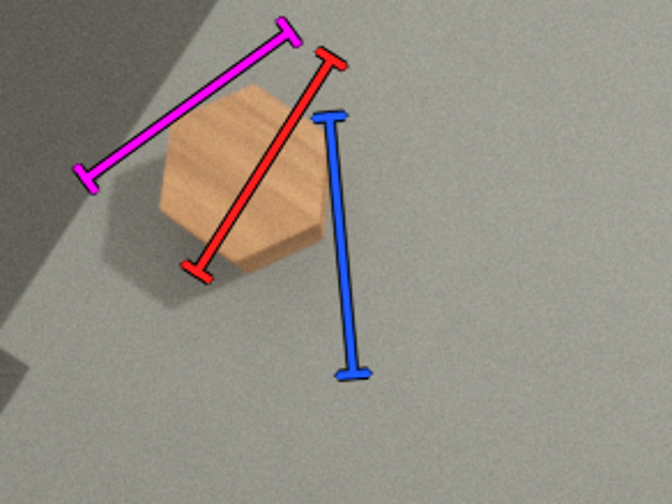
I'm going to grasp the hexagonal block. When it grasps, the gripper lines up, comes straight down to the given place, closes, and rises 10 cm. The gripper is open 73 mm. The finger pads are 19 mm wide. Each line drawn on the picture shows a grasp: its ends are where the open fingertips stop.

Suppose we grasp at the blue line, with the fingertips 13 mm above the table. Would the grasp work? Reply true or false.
false
